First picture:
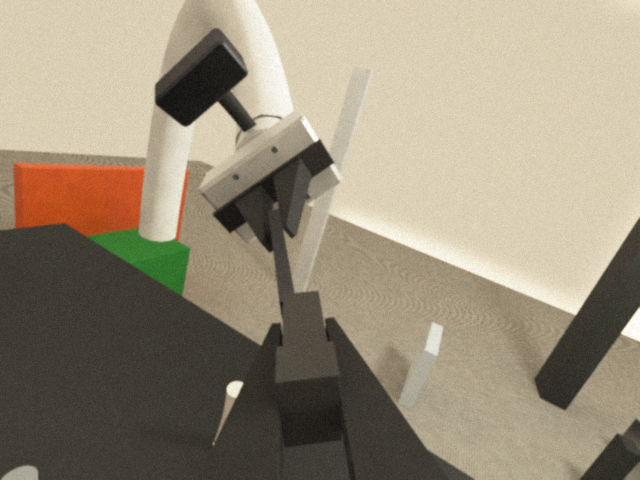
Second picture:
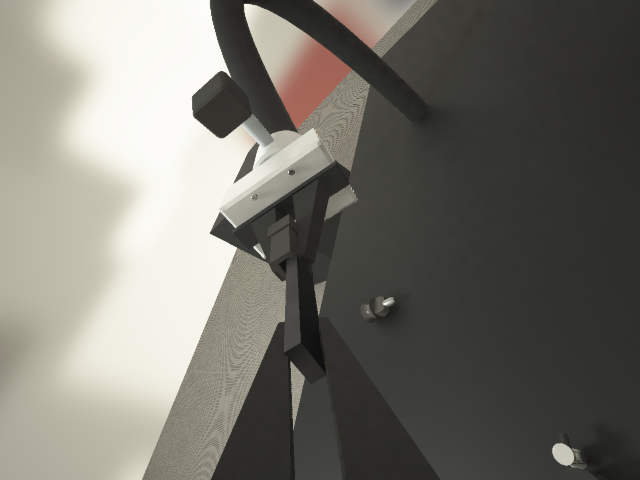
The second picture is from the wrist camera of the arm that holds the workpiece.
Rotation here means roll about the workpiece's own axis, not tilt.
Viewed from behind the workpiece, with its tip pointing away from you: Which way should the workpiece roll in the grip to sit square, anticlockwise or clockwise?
clockwise
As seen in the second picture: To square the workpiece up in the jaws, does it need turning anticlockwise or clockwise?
clockwise
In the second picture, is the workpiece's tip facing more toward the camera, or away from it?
away
